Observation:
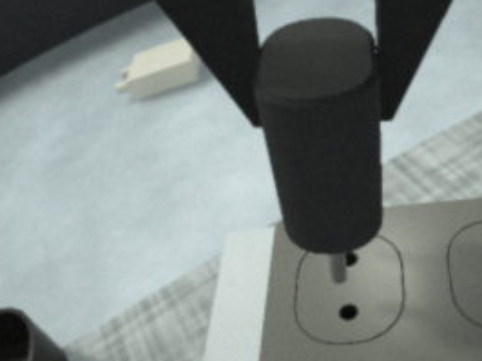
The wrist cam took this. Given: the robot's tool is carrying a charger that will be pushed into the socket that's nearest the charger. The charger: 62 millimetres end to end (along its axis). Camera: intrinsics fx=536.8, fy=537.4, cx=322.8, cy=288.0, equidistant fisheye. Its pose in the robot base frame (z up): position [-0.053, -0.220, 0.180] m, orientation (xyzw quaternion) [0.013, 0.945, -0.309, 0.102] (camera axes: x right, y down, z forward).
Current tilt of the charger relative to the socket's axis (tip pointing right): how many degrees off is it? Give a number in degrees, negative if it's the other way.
-6
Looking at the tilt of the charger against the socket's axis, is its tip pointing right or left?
left
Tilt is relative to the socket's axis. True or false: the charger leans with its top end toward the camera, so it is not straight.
True
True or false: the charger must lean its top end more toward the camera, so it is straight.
False
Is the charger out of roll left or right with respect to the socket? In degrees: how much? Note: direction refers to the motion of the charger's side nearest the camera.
1° right
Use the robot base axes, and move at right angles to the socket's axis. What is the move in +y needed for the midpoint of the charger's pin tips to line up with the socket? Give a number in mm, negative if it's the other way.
3.9
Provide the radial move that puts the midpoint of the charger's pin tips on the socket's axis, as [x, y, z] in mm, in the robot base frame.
[-1.0, 3.9, 0.0]
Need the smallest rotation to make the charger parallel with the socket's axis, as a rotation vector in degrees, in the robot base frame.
[0, 6, 0]
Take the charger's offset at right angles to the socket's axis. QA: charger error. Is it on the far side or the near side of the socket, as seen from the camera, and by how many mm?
Far side, 4.1 mm
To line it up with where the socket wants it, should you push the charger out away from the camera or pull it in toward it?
Pull in
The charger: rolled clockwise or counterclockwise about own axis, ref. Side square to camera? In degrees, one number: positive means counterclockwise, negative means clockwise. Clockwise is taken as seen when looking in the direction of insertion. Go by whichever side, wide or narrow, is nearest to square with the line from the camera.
-5
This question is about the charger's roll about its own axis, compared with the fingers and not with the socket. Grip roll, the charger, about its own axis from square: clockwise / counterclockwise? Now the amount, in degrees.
0°
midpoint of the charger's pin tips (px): (339, 251)
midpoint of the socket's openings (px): (348, 284)
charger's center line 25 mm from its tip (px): (331, 185)
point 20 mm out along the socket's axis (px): (336, 239)
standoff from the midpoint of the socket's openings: 10.8 mm
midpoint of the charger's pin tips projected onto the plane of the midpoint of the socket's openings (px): (345, 274)
